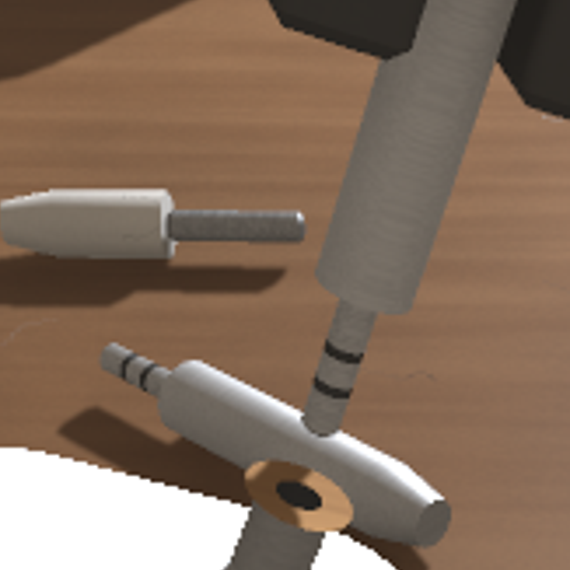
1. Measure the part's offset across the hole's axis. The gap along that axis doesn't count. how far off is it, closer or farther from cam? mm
farther, 10.8 mm
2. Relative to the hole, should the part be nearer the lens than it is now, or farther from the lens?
Nearer
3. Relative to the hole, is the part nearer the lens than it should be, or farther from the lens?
Farther
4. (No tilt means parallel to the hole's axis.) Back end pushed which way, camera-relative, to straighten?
Toward the camera.
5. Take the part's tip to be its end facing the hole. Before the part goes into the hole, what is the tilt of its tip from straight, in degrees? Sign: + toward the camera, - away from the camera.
+5°
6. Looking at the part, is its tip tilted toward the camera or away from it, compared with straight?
toward
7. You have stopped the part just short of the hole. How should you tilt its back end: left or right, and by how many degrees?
Right, 4°
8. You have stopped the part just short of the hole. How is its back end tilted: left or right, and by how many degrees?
Left, 4°
